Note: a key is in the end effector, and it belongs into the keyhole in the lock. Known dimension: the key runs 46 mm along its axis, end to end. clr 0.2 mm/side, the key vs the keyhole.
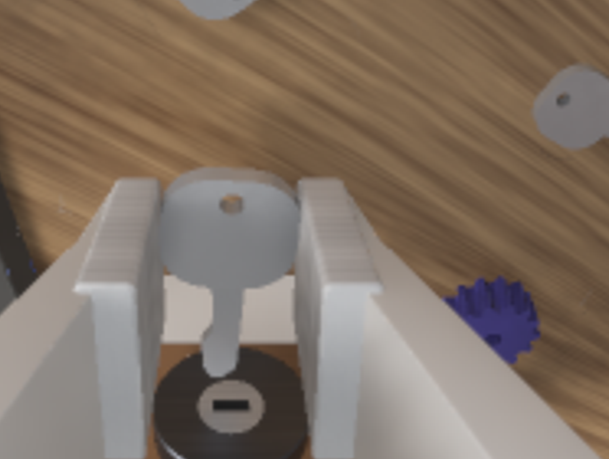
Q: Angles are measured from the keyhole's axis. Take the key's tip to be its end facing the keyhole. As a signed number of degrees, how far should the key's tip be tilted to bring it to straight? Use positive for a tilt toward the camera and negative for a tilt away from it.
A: -3°
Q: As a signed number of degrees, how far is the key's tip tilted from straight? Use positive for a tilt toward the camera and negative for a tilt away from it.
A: +3°
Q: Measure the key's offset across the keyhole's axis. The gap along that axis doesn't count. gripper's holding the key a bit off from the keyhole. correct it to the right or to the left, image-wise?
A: to the right
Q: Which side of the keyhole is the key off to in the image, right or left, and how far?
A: Left, 2.8 mm
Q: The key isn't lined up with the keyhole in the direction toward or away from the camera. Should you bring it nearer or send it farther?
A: Nearer
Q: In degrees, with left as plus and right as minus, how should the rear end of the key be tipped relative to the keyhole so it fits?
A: +4°
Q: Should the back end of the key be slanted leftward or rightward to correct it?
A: It should be slanted leftward.
